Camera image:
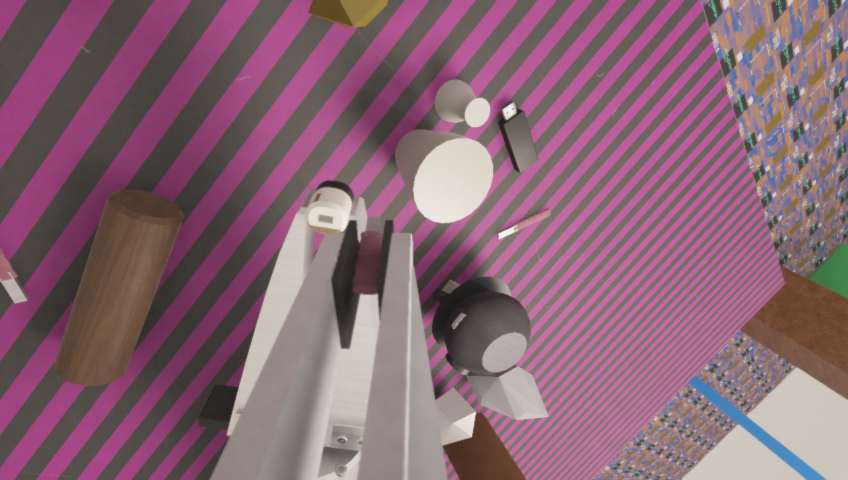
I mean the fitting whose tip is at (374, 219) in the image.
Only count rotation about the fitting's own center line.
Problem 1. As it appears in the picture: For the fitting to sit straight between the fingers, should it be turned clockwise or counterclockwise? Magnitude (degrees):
counterclockwise, 8°
